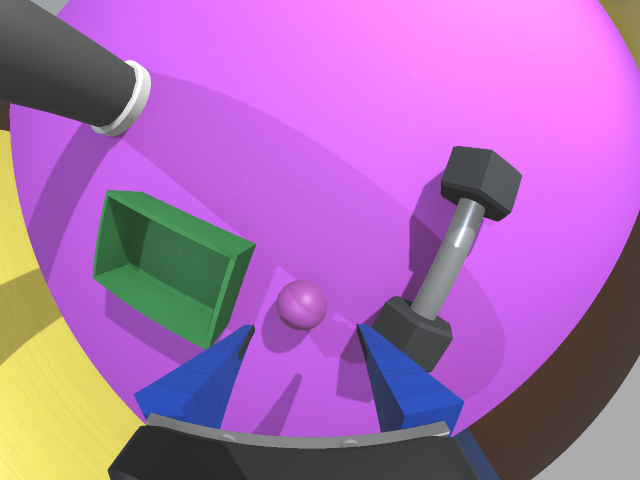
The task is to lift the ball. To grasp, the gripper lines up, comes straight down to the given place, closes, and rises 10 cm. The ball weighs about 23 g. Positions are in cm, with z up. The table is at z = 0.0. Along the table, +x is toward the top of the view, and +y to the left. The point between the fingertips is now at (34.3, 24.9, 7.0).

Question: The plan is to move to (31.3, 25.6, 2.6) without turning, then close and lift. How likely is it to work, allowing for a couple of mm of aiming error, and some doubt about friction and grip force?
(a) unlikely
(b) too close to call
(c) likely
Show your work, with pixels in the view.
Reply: Open fingertips: (262, 334) and (339, 334)
Their height above the table: 2.6 cm
Way in: clear.
Between the pads: nothing. They close 0.3 cm to the side of it.
Answer: a

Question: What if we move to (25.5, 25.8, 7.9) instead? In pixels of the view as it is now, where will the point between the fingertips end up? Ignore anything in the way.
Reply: (296, 428)

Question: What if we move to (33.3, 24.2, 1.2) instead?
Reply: (317, 308)

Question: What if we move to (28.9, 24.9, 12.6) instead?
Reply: (303, 452)

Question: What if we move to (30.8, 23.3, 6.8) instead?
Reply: (329, 370)

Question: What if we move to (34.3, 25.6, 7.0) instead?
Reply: (294, 328)

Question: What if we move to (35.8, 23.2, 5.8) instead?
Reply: (331, 300)

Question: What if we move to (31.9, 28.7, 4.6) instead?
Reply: (258, 339)
